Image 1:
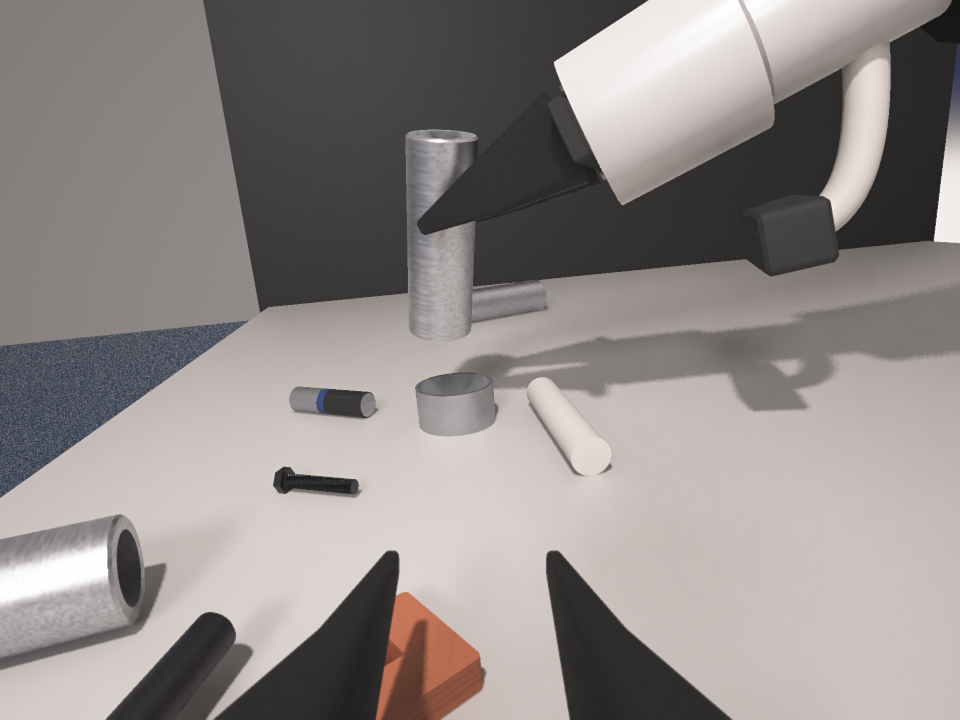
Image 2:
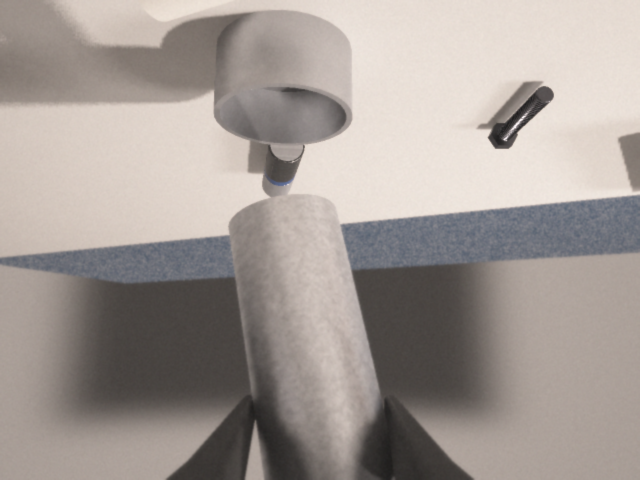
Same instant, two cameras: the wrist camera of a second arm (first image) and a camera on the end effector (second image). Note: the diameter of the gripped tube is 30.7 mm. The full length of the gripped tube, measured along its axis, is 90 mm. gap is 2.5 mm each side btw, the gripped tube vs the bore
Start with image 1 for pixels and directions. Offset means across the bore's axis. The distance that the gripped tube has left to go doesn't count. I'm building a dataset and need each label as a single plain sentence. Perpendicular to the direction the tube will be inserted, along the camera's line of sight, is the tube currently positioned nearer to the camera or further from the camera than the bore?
It is positioned further from the camera.
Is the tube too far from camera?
Yes
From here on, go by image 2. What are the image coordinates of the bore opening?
x=283, y=118
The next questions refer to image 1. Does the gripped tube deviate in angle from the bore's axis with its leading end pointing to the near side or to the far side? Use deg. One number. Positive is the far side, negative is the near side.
14
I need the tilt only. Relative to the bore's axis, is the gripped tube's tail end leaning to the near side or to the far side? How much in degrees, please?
Near side, 14 deg
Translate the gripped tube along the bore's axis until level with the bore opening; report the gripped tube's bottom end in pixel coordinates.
x=445, y=383
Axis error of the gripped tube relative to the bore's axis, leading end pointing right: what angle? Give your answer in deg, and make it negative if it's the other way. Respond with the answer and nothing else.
-6
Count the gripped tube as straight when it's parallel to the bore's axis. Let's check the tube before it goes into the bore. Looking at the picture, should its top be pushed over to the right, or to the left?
Left
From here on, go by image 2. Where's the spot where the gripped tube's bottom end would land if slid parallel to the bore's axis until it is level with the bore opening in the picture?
x=284, y=125
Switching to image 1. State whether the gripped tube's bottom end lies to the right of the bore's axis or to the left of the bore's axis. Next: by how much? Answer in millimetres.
Left, 4.1 mm
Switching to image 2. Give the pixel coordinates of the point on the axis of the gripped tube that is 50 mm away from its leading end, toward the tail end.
x=317, y=404
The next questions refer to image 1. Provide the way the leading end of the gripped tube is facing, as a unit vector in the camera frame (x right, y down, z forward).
[-0.04, 0.87, 0.49]
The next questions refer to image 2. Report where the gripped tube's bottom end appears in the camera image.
x=283, y=221
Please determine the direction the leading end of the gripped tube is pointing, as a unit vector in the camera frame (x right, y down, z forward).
[-0.20, -0.91, 0.37]
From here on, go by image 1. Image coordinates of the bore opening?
x=453, y=383
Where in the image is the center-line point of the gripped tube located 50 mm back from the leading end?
x=441, y=227
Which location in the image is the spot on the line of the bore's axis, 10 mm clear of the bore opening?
x=452, y=364
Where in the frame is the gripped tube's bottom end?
x=440, y=327
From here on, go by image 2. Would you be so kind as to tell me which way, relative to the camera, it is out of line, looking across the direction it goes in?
Away from the camera
